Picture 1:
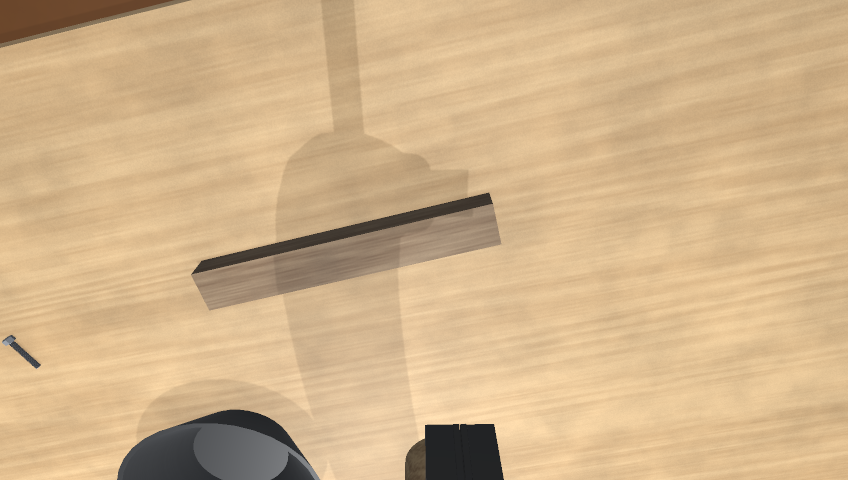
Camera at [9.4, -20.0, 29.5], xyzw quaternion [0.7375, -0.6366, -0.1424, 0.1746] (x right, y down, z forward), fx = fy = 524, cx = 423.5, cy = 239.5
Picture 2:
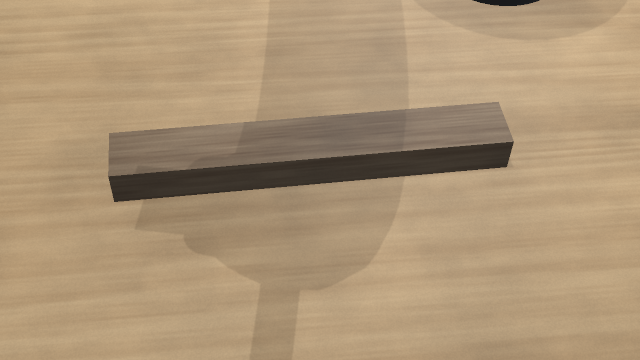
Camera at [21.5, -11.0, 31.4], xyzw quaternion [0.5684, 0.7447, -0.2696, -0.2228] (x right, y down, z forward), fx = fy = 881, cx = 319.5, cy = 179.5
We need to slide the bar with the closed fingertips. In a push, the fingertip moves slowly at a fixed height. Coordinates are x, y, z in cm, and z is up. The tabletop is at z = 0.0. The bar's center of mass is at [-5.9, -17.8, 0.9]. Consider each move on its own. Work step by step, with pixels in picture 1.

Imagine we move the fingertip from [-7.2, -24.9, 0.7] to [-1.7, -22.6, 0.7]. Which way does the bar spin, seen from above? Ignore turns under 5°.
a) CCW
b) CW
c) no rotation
Center of mass: [346, 252]
Path: [456, 283] to [434, 199]
Looking along the push, its line passes 6.0 cm right of the center of mass.
Pushing on the right turns it counterclockwise.
Answer: a

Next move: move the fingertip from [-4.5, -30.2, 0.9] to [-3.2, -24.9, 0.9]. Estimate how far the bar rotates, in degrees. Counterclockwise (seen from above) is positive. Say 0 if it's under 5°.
Center of mass: [346, 252]
Path: [547, 257] to [467, 227]
Looking along the push, its line passes 4.4 cm right of the center of mass.
Pushing on the right turns it counterclockwise.
Answer: 7

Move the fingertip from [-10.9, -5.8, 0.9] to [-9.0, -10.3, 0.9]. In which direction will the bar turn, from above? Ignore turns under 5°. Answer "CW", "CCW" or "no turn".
Center of mass: [346, 252]
Path: [151, 297] to [222, 281]
The line of the push goes through the center of mass.
That leaves almost no lever to turn it.
Answer: no turn
